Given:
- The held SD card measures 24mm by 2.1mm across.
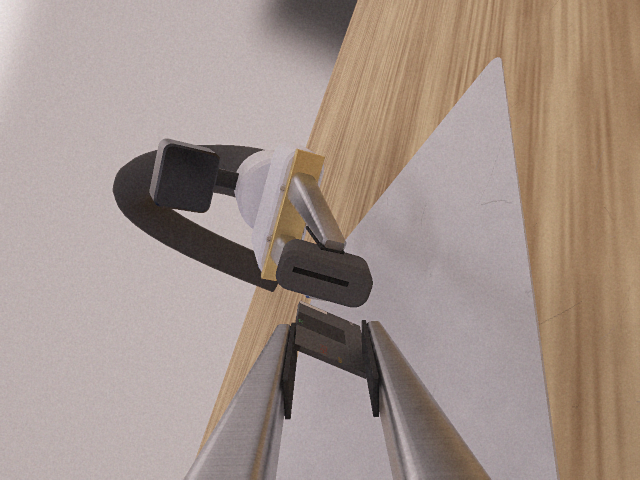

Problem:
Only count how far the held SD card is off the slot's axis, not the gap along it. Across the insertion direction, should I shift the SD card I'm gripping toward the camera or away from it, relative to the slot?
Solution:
I should shift it toward the camera.
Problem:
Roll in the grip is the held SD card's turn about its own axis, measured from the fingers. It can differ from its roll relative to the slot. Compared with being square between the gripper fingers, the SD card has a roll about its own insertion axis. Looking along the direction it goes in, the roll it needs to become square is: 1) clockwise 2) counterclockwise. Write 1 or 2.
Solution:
2
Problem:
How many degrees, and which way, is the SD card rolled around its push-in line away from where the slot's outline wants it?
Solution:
8.2° clockwise.
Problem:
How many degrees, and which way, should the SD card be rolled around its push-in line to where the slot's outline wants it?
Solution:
8.2° counterclockwise.
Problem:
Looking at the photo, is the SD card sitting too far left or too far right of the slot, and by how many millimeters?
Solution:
Too far right, 3.0 mm
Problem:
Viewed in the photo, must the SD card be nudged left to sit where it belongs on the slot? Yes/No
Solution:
Yes
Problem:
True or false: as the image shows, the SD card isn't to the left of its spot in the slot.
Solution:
True
